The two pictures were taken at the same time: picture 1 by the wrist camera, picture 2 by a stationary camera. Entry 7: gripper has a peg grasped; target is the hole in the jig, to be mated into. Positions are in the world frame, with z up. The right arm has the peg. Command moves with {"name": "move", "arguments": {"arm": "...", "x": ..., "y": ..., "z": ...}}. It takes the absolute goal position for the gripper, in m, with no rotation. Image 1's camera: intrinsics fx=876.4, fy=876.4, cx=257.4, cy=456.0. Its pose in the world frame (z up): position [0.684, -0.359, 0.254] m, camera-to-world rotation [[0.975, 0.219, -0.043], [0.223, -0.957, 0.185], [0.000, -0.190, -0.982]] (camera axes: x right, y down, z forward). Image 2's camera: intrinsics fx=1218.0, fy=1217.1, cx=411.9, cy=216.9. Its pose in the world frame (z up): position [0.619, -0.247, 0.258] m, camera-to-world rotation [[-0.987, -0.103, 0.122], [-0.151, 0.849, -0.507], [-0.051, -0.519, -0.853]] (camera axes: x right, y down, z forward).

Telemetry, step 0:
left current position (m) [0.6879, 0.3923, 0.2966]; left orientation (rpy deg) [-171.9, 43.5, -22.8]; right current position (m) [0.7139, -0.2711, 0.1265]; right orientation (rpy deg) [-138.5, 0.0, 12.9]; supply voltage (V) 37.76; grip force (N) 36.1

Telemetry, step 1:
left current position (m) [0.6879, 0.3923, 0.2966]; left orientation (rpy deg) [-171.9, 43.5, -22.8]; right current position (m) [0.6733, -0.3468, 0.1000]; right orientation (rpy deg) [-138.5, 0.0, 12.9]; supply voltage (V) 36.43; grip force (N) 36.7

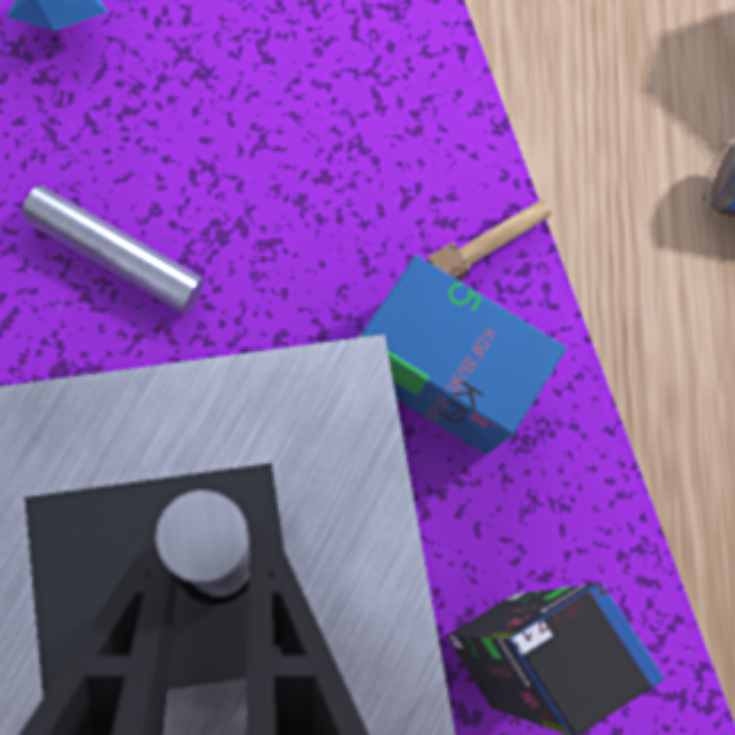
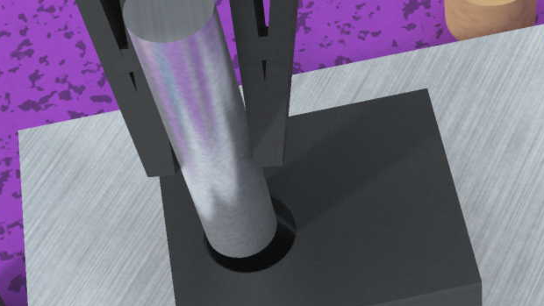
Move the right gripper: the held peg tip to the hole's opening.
{"name": "move", "arguments": {"arm": "right", "x": 0.6720, "y": -0.3471, "z": 0.0981}}
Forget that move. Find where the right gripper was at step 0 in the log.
[0.7139, -0.2711, 0.1265]
